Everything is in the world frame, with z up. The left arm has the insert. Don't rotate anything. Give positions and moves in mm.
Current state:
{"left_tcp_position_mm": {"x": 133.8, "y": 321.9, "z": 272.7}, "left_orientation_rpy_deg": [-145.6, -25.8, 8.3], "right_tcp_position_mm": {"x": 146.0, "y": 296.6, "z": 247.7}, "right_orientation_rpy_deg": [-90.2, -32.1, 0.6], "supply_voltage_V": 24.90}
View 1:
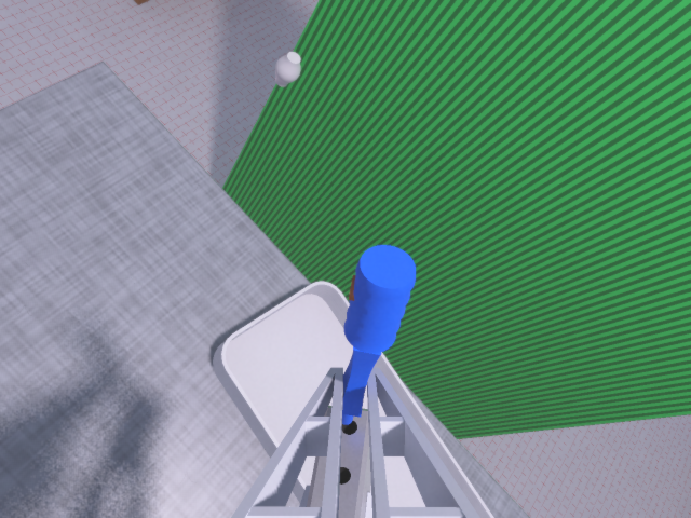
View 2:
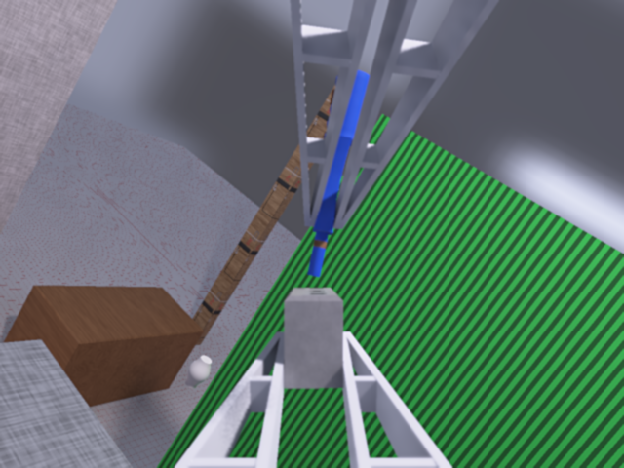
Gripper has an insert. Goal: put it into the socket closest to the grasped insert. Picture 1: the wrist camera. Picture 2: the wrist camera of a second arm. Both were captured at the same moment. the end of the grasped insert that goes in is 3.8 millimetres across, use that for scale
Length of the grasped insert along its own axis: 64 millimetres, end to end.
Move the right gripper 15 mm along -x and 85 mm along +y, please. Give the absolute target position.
{"x": 131.0, "y": 381.6, "z": 247.7}
